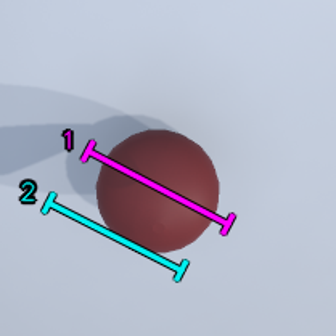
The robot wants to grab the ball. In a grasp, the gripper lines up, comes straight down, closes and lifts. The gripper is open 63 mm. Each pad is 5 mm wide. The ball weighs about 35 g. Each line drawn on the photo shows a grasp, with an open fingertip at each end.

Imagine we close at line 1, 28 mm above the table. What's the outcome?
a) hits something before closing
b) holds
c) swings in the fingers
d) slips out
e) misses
b
